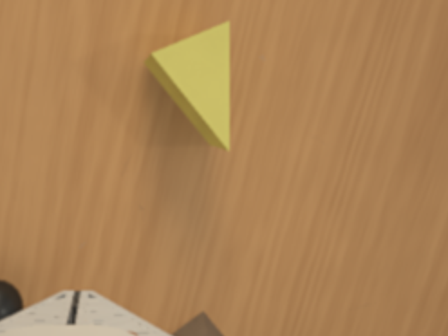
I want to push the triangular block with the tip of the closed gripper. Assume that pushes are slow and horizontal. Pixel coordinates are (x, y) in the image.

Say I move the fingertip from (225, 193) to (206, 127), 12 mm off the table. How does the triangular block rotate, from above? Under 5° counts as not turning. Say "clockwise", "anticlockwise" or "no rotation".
no rotation
